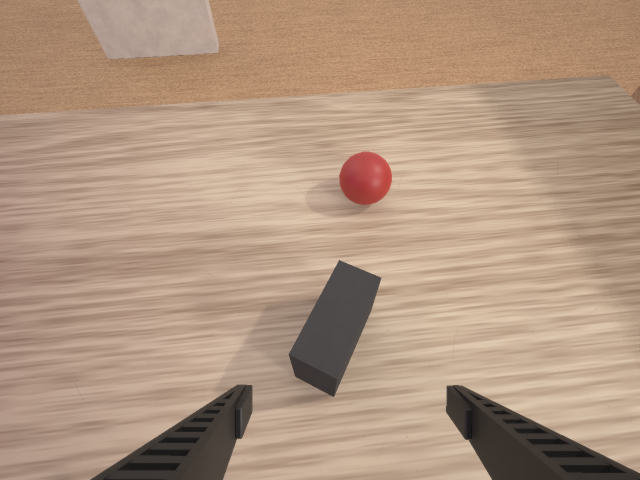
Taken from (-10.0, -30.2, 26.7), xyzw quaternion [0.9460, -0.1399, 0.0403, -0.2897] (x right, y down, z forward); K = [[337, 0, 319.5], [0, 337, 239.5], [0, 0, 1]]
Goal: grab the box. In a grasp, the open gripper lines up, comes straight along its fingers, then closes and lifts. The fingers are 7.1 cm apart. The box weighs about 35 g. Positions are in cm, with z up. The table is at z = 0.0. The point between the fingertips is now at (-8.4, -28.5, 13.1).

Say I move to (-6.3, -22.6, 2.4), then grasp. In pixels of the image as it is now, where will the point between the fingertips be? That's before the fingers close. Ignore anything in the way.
(339, 329)

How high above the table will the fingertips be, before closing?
2.4 cm

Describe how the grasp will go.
It's held firmly, and lifts cleanly.

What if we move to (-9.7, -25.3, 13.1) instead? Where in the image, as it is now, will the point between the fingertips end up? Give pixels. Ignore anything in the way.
(294, 325)

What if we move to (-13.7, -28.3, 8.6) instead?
(231, 447)

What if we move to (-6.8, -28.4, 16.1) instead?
(404, 361)

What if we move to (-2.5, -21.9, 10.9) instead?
(407, 247)
